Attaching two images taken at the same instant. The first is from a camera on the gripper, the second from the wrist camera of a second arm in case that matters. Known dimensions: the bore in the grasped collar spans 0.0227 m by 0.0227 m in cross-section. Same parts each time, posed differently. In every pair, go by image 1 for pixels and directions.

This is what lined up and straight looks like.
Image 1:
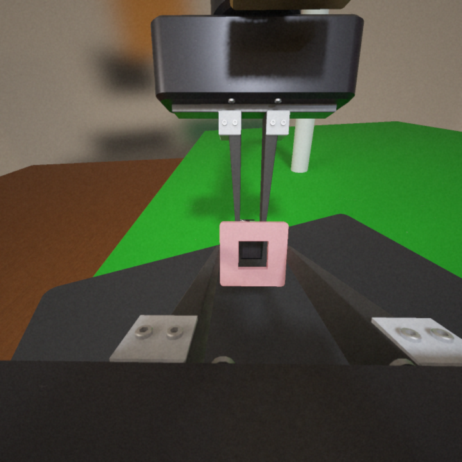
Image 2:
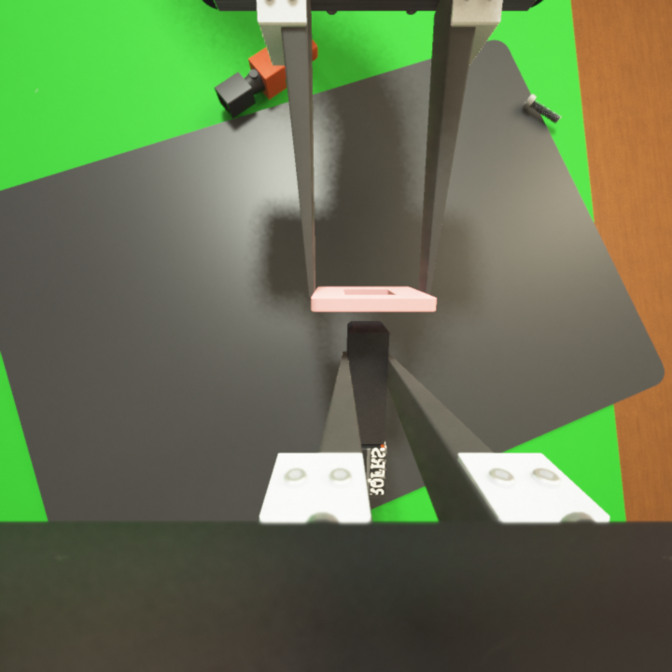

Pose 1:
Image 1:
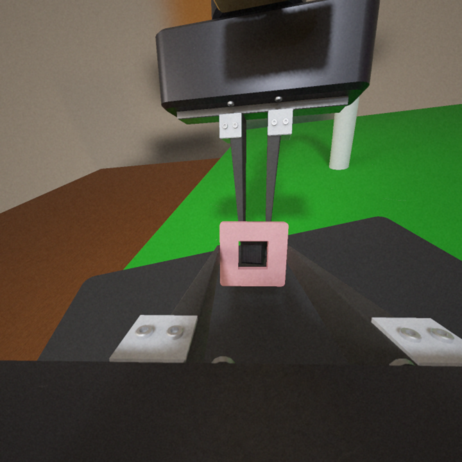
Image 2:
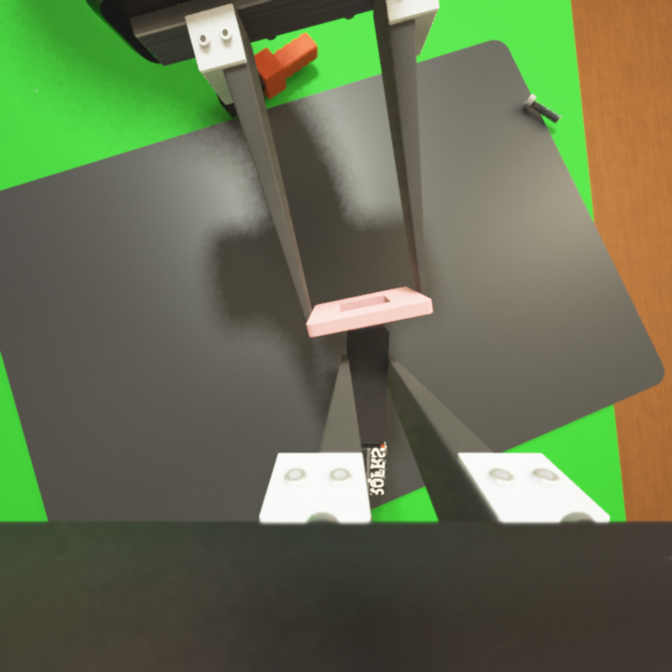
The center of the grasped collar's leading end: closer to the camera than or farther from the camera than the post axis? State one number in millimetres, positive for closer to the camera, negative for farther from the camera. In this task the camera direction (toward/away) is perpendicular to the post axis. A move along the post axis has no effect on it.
3

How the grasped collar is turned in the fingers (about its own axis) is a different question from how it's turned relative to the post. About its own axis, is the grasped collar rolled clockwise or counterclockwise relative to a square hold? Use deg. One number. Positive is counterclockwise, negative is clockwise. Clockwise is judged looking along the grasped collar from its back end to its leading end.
0

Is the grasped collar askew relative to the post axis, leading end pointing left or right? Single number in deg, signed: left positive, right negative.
11

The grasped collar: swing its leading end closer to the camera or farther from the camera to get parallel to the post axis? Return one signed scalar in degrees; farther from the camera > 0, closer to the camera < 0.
-4

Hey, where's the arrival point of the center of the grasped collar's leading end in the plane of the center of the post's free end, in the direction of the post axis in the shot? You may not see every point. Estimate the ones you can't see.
(253, 251)

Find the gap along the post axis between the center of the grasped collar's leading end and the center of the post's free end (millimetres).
5 mm

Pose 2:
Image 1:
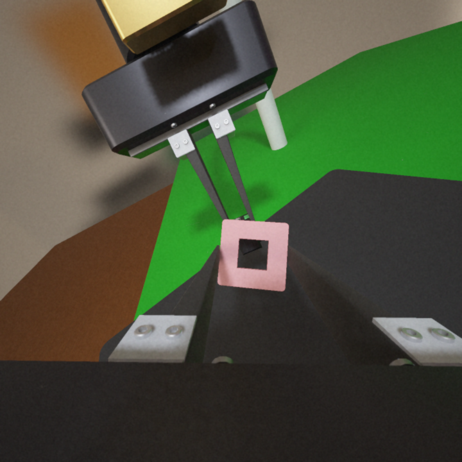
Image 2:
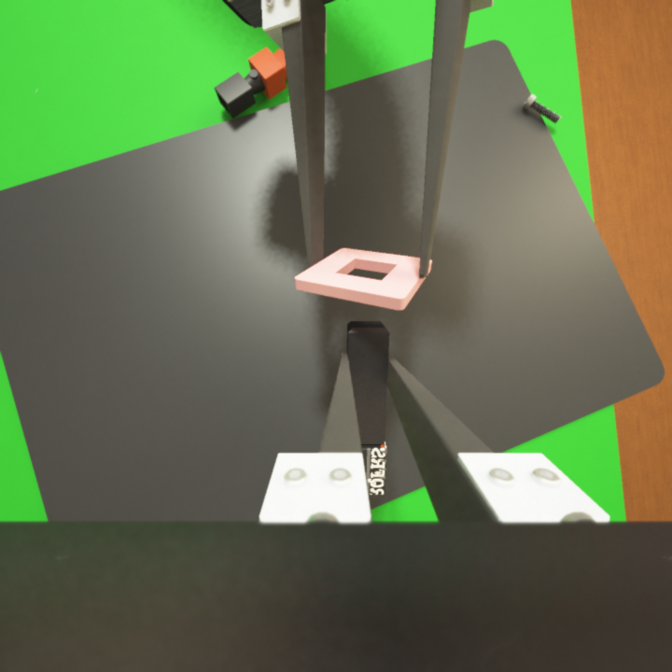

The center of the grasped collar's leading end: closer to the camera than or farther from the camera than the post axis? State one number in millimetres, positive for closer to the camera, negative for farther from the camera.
-4

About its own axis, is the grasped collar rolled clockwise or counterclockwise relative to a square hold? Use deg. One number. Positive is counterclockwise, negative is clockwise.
-4

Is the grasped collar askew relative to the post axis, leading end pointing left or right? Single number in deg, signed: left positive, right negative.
-1

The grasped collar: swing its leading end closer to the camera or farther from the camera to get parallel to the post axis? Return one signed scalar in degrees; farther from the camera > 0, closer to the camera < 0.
-18

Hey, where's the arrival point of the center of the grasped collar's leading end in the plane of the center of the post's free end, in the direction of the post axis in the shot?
(250, 246)

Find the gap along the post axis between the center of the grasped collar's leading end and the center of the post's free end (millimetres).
21 mm

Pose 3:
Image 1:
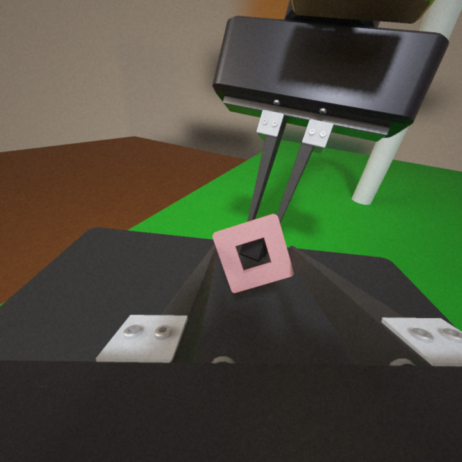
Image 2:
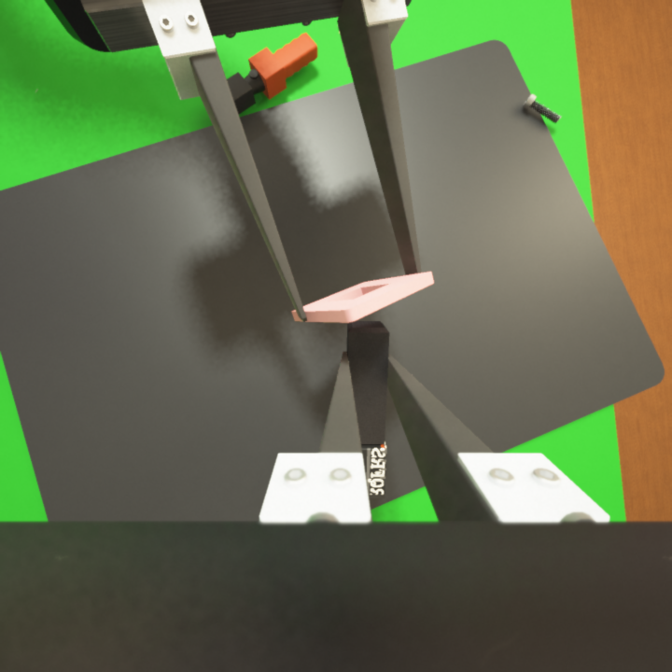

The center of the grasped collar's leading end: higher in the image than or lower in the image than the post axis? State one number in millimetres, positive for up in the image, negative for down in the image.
-1

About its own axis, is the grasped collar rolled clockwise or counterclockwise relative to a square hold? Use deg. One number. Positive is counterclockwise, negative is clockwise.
18

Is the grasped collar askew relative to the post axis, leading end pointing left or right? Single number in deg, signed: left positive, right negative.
17

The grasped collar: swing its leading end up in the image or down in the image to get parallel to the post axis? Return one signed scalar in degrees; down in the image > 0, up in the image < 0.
4

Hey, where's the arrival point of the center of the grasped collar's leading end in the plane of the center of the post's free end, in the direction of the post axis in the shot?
(255, 250)

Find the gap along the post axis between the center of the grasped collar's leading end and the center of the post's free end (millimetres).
10 mm
